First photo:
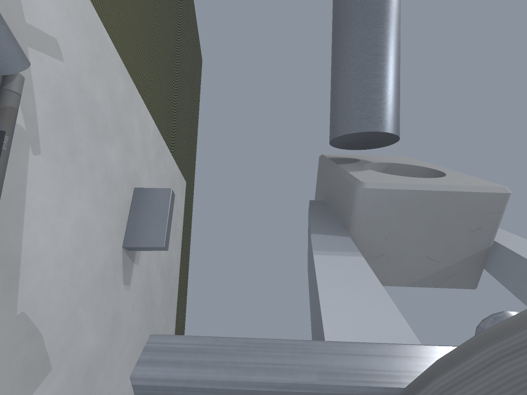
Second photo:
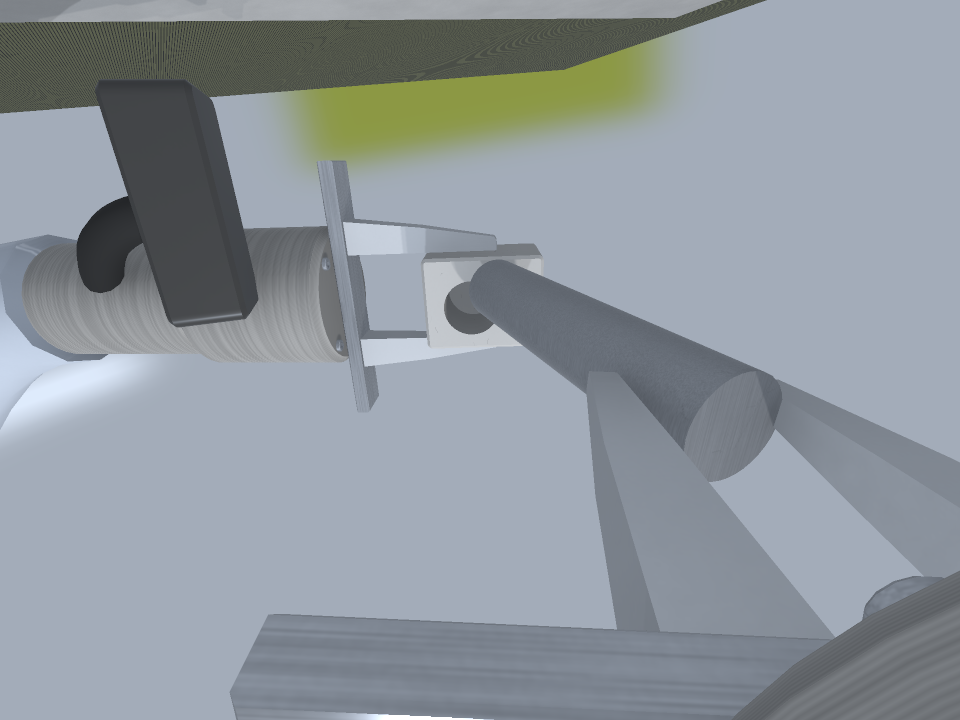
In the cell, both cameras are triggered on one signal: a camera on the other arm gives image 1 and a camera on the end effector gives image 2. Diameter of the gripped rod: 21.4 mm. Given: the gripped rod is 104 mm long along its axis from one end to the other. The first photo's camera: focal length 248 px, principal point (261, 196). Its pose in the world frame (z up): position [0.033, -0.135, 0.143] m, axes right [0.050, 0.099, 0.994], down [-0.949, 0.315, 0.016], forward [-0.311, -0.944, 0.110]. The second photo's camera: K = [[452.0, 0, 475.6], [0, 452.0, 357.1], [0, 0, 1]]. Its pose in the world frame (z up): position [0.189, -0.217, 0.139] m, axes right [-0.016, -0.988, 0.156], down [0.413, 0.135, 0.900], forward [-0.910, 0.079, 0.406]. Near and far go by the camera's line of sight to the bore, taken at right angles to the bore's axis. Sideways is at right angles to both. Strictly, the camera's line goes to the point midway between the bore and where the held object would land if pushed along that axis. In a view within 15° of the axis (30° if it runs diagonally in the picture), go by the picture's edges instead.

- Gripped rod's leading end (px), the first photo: (362, 142)
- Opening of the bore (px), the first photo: (402, 169)
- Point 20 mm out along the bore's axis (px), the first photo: (417, 98)
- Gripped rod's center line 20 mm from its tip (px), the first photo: (363, 83)
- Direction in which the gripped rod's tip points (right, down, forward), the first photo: [-0.04, 1.00, -0.06]
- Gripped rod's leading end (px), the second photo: (496, 288)
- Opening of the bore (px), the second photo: (471, 308)
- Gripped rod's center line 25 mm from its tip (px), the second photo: (526, 306)
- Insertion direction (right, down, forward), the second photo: [0.02, -0.40, 0.92]
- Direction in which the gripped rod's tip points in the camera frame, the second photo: [-0.35, -0.36, 0.86]
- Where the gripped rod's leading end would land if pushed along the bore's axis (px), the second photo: (495, 284)
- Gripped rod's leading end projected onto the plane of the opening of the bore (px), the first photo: (359, 162)
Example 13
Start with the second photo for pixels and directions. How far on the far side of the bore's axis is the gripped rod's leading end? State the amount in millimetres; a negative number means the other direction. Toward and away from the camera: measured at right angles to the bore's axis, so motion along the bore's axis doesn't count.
-10
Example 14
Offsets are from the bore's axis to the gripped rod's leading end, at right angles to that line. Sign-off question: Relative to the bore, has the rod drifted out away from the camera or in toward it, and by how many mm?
In toward the camera, 10 mm
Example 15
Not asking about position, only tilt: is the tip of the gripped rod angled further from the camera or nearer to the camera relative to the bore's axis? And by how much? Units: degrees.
Further, 1°
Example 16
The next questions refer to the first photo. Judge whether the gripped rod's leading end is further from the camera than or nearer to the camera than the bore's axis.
Further
